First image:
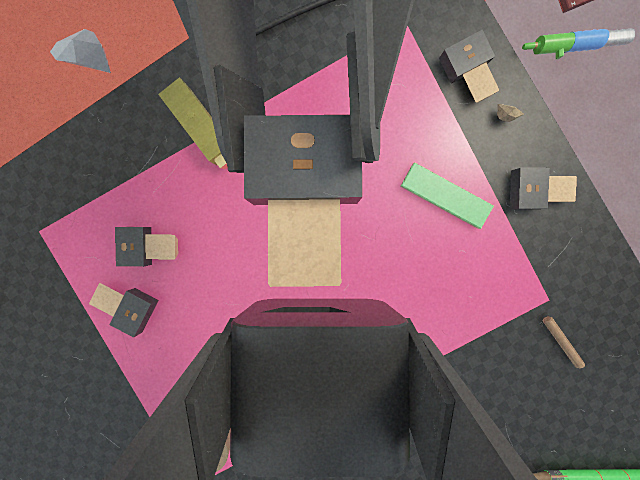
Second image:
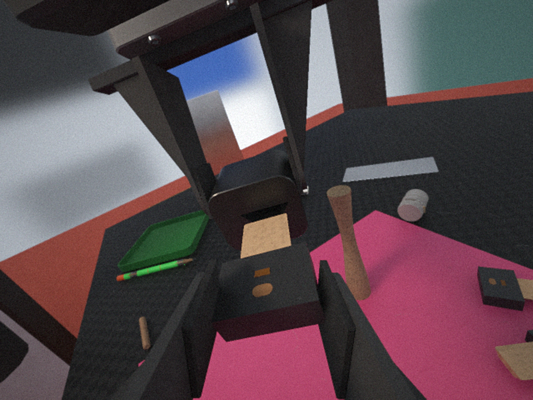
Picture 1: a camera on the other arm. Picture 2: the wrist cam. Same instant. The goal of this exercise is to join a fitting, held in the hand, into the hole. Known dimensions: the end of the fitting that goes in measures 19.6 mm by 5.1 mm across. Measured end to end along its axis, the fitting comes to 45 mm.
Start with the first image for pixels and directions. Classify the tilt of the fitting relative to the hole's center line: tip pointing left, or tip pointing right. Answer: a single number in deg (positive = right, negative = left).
1

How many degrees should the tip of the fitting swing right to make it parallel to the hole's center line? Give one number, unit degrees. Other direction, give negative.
-1

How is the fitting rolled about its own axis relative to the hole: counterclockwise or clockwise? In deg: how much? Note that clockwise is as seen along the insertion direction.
0°

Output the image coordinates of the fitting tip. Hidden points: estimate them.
(305,285)

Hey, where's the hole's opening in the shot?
(306,309)

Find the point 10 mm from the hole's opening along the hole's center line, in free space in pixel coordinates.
(306,273)

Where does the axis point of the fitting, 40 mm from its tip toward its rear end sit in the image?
(303,143)

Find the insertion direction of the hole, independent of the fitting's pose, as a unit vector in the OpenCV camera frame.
[0.00, 1.00, -0.04]

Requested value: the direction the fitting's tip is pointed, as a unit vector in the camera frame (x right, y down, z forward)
[0.01, 1.00, -0.04]

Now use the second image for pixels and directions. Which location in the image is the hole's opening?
(266,214)

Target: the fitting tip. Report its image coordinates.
(266,223)

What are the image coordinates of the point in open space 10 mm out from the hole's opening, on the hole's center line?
(266,228)

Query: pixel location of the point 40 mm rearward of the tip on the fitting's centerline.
(268,305)

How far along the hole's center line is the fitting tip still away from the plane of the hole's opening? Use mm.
6.7 mm

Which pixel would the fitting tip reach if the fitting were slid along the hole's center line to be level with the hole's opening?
(266,214)

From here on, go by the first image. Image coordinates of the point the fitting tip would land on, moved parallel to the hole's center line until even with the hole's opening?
(305,309)
